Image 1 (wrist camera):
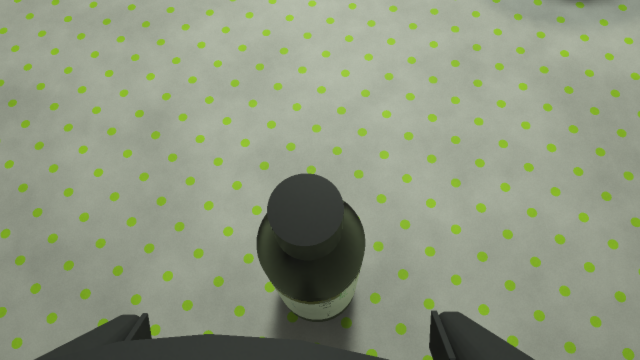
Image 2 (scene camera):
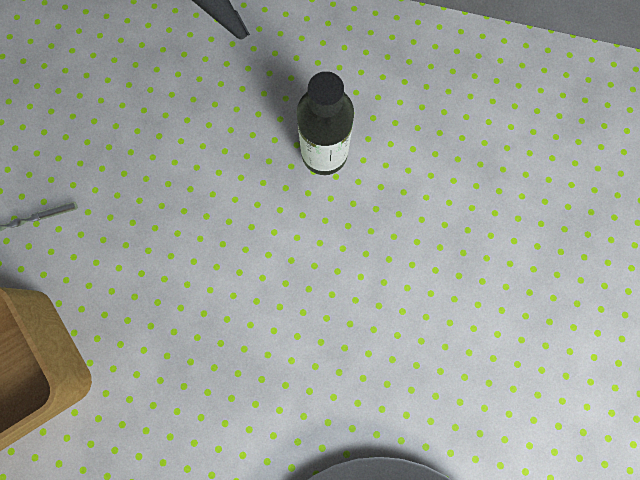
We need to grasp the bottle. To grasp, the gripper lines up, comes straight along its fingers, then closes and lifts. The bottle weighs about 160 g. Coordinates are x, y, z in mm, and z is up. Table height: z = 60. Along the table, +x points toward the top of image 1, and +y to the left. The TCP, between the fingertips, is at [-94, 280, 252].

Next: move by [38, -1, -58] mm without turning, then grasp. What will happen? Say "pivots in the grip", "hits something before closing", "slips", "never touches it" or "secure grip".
secure grip
